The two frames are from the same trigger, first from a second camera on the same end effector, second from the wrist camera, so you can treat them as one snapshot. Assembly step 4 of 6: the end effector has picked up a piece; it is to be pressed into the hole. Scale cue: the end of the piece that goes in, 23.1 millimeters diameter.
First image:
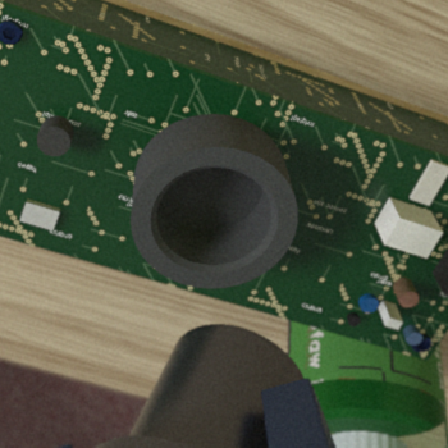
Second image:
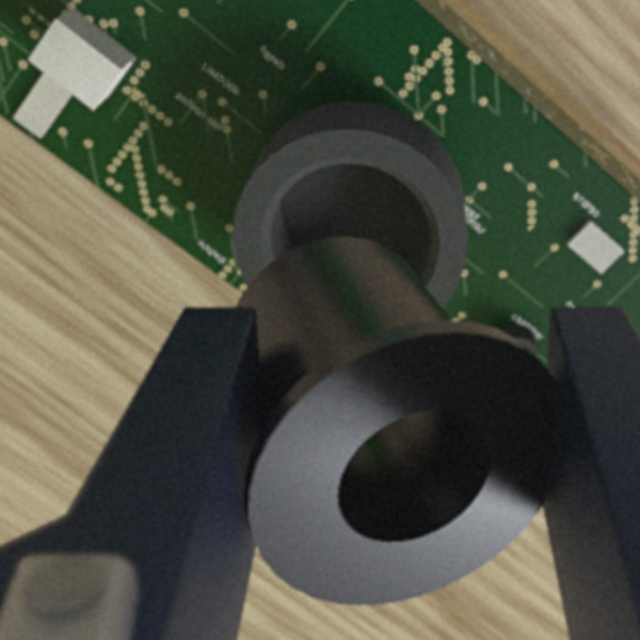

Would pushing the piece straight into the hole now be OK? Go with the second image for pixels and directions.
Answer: Not yet. Swing the piece's tail end 22° left, pivoting on its leading end. Shift the piece 1 mm right and 5 mm away from the camera. Then push it straight in.

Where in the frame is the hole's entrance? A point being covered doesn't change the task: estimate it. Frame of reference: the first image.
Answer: (214, 221)

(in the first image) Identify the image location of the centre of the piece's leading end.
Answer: (237, 379)

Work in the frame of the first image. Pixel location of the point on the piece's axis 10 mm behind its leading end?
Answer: (218, 430)

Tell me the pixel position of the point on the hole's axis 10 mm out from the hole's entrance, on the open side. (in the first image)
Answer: (217, 250)

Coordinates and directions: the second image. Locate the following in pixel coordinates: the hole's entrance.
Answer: (350, 244)

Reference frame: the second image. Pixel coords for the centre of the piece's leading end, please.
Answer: (329, 330)

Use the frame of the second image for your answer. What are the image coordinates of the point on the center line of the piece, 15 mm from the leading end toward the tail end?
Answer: (373, 405)

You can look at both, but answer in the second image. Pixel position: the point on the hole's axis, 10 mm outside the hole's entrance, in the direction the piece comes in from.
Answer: (346, 272)

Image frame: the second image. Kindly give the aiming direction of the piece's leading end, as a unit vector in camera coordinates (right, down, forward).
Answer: [-0.35, -0.51, 0.79]

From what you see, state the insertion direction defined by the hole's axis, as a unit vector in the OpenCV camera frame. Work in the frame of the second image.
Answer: [0.01, -0.47, 0.88]

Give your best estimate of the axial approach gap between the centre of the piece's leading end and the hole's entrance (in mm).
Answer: 38

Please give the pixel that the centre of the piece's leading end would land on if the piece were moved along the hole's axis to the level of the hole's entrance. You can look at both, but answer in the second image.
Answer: (349, 210)

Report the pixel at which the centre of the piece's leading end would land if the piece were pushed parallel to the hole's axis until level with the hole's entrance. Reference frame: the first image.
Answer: (222, 241)
